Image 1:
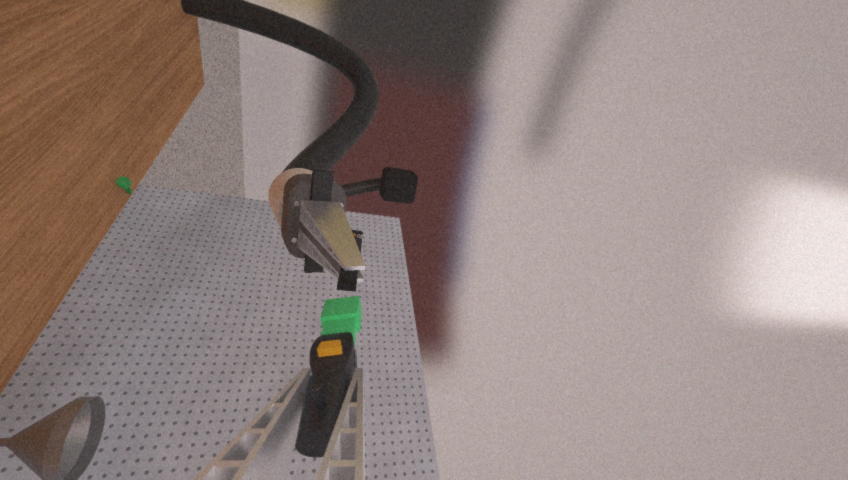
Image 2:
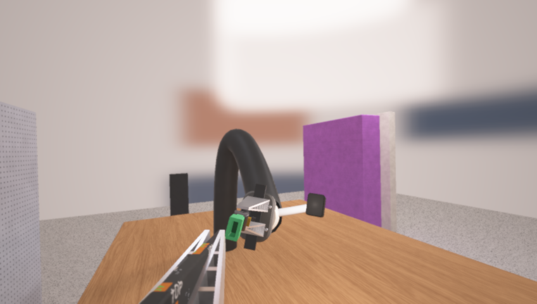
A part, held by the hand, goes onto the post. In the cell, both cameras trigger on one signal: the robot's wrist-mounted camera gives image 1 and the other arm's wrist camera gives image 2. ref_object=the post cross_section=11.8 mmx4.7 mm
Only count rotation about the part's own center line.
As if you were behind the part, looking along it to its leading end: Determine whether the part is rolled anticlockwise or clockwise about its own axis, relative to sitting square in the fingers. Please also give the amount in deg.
anticlockwise, 4 degrees
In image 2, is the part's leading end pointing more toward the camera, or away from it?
toward
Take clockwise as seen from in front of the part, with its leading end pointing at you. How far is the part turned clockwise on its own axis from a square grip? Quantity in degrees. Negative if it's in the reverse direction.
+4
